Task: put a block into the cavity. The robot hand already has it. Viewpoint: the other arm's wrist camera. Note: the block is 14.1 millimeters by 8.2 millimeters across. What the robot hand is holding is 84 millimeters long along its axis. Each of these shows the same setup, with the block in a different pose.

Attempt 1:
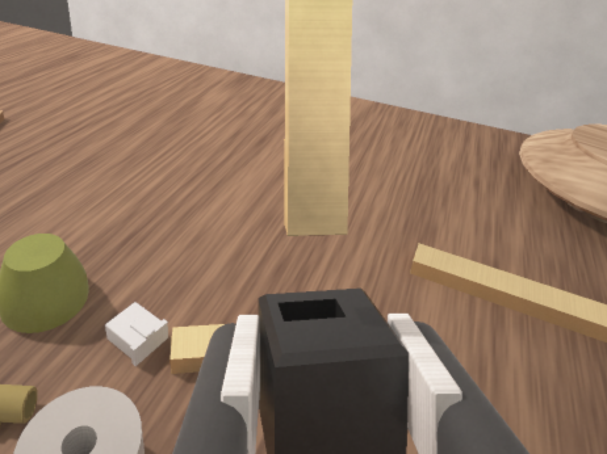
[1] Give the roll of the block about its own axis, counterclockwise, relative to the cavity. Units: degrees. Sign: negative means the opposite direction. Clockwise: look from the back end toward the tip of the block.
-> -4
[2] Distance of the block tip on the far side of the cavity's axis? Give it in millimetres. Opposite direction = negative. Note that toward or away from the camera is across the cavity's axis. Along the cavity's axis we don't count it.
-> -0.1
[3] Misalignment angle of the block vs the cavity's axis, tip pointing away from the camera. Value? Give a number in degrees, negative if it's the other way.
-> 0
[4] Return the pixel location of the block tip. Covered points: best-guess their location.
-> (314, 229)
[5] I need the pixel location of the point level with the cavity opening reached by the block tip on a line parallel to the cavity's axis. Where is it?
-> (313, 309)
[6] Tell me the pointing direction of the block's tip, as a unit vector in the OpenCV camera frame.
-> [0.00, 0.99, 0.13]

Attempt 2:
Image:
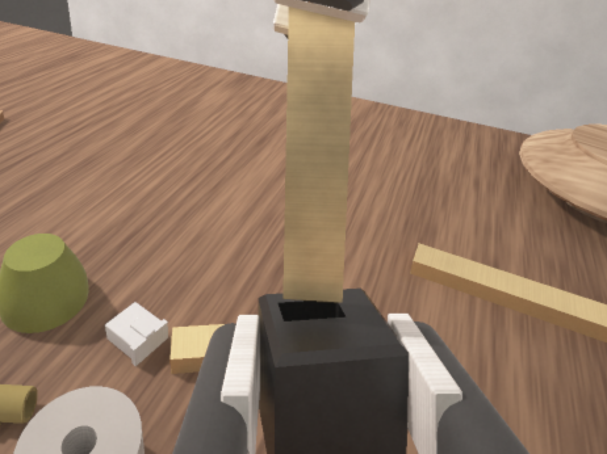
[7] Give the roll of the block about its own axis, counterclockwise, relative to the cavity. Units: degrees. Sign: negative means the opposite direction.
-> -14
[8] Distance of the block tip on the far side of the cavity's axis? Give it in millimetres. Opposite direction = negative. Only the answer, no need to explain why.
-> -0.2
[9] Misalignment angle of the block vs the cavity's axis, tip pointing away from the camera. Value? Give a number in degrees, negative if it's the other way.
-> +3
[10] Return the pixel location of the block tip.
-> (312, 292)
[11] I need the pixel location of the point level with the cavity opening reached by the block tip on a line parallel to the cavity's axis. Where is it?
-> (312, 310)
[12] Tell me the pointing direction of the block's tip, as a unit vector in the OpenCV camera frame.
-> [-0.01, 0.98, 0.19]

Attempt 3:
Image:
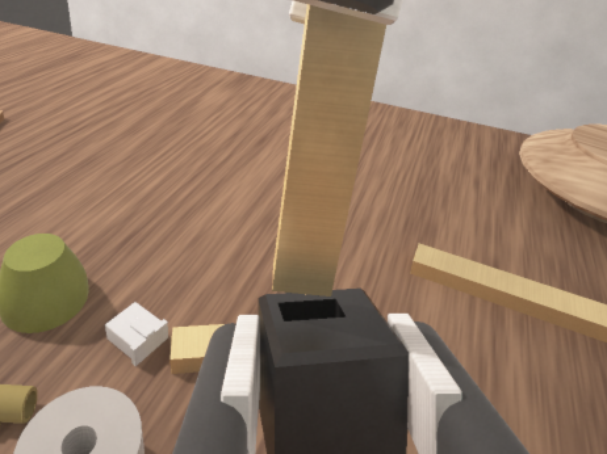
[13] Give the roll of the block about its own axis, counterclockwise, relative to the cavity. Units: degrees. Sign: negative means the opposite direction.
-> -9
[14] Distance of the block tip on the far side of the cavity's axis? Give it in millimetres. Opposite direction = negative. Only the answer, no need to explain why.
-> -0.7
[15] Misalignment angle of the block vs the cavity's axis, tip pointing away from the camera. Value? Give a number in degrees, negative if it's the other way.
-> +18
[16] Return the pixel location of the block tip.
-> (301, 282)
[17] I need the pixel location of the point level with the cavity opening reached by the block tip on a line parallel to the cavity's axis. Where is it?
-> (300, 310)
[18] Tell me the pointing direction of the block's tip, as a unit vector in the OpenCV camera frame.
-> [-0.10, 0.89, 0.44]

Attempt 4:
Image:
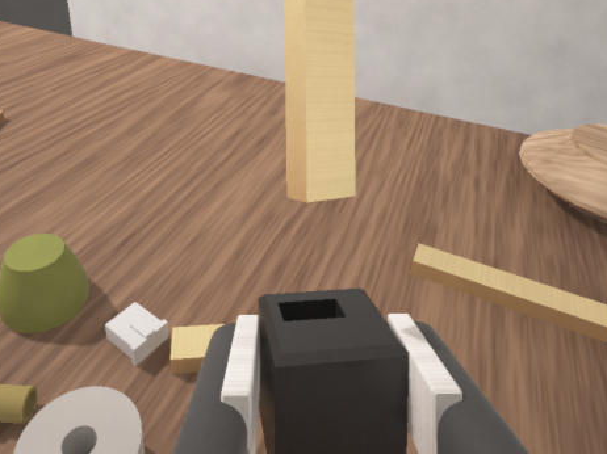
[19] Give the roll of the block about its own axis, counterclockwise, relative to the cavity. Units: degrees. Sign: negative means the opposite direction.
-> +23
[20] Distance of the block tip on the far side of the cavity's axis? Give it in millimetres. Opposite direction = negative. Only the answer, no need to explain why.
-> -1.2
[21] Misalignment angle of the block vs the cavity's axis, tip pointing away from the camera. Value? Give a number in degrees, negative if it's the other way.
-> -5
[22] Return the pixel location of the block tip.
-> (321, 197)
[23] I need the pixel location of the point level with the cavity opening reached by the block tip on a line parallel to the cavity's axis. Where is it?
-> (318, 312)
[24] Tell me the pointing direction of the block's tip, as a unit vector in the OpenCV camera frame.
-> [0.01, 1.00, 0.05]

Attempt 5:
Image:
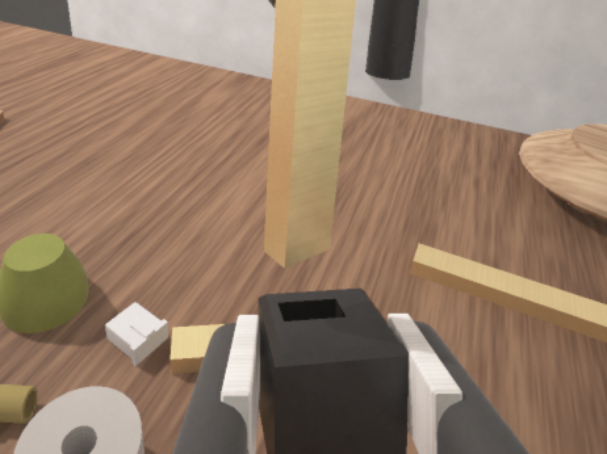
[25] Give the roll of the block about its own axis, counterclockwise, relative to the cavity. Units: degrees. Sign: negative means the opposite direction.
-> +29
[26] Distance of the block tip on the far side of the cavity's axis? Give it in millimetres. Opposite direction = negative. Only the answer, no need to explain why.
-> -0.9
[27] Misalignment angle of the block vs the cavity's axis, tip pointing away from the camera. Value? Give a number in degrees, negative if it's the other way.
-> +13
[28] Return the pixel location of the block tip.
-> (297, 250)
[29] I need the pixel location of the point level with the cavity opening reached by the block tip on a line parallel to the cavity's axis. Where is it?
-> (296, 310)
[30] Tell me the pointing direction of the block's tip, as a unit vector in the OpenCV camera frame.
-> [-0.05, 0.93, 0.35]

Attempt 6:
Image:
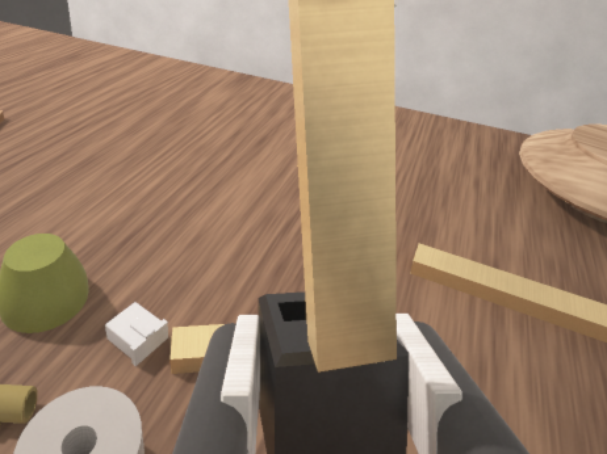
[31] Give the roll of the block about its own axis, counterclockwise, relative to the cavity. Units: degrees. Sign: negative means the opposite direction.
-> -1
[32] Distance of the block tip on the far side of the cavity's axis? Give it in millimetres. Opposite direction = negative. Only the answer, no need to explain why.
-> -30.8
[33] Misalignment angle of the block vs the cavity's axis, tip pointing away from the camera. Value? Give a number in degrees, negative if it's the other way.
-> +7
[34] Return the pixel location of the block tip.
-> (350, 350)
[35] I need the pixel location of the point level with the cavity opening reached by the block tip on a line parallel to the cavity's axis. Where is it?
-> (349, 395)
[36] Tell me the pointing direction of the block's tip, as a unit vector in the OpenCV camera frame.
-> [0.07, 0.97, 0.24]

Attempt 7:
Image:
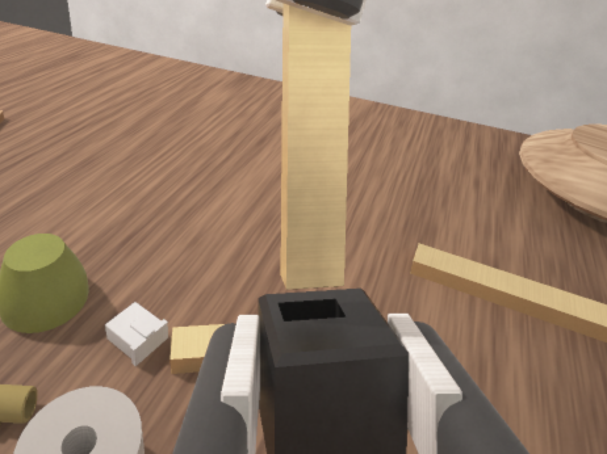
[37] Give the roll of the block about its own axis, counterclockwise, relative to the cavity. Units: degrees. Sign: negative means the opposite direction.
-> 0
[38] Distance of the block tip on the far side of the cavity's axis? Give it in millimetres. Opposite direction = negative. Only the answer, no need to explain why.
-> 0.0
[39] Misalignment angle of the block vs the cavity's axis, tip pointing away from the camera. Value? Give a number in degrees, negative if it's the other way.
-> 0
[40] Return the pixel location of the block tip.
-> (311, 280)
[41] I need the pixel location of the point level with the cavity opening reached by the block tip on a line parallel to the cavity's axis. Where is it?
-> (311, 309)
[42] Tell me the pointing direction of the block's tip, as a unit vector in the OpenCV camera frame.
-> [-0.01, 0.99, 0.13]

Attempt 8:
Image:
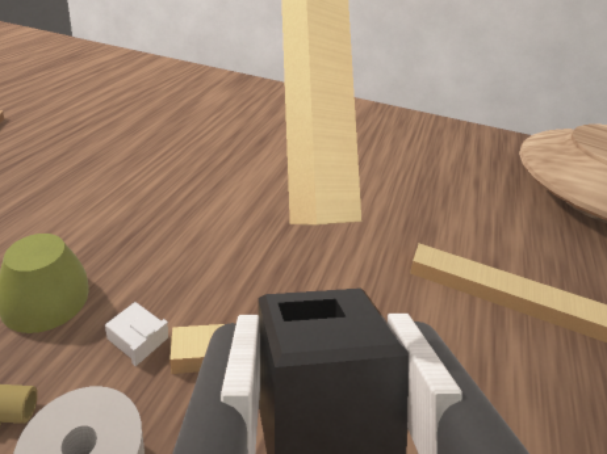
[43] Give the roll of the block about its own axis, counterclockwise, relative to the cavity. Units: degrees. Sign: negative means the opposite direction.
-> +32
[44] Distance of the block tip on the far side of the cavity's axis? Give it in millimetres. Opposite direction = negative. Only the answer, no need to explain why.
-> -10.7
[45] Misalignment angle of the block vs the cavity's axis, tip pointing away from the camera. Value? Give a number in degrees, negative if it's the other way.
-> -16
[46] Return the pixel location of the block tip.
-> (326, 223)
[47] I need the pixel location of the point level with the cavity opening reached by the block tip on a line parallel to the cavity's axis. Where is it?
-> (323, 333)
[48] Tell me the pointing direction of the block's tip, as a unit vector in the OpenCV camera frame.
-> [0.03, 0.99, -0.15]
